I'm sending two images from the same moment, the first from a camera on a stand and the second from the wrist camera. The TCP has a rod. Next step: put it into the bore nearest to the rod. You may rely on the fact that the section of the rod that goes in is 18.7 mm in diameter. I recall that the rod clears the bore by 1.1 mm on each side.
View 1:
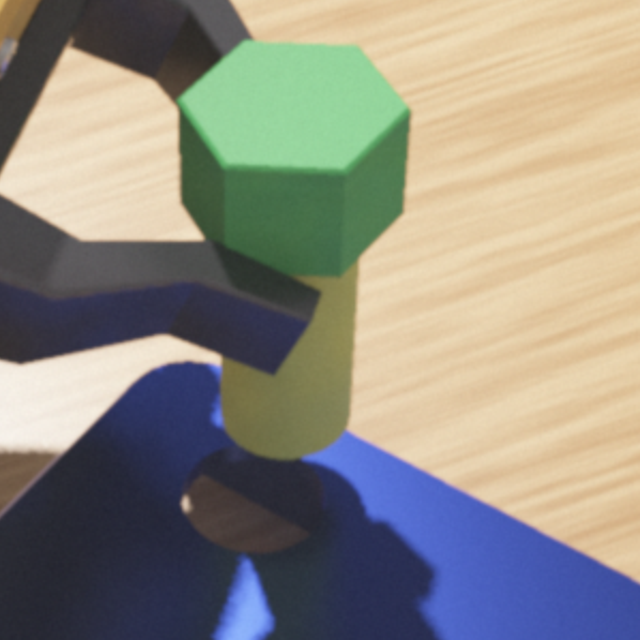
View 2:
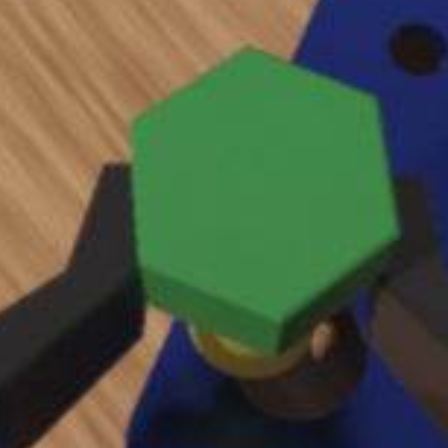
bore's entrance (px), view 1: (253, 496)
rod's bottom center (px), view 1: (285, 410)
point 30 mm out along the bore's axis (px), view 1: (262, 357)
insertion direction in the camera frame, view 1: [0.08, 0.66, 0.75]
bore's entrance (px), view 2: (299, 349)
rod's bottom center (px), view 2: (253, 311)
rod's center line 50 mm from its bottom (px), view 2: (261, 198)
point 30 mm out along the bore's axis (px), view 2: (313, 293)
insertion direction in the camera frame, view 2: [-0.10, 0.43, 0.90]
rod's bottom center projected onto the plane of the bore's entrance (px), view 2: (251, 332)
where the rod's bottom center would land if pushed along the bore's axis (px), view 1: (281, 464)
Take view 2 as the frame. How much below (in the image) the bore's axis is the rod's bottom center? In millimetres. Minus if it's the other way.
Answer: -2
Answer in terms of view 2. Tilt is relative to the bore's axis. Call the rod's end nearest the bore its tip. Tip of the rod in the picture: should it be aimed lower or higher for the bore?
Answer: lower
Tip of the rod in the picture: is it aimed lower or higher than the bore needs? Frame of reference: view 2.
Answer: higher
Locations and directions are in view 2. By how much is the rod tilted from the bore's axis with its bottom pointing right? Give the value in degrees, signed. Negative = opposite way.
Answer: 0
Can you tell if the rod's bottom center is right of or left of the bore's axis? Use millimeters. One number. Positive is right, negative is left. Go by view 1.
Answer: 4
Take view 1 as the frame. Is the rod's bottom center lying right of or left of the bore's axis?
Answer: right
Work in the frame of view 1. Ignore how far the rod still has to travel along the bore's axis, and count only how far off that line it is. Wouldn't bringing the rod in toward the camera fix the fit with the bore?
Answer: Yes
